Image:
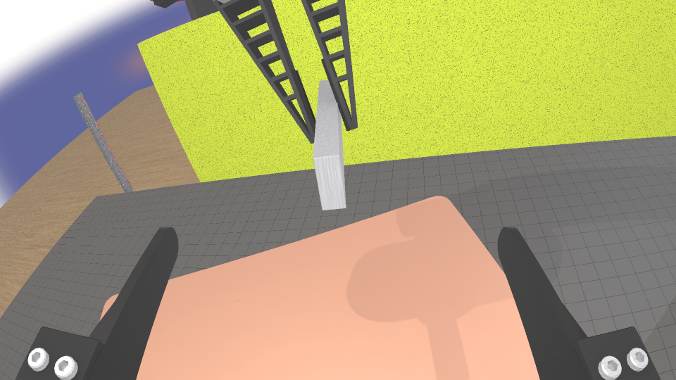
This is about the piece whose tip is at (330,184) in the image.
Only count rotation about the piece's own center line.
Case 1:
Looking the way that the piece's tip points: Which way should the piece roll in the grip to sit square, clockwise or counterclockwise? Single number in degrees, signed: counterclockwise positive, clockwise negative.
-15
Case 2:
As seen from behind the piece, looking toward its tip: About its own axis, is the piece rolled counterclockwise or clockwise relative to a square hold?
counterclockwise
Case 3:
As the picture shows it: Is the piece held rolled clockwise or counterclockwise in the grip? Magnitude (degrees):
clockwise, 15°
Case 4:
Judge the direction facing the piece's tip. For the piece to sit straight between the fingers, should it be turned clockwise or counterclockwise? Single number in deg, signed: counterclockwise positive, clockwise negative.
+15
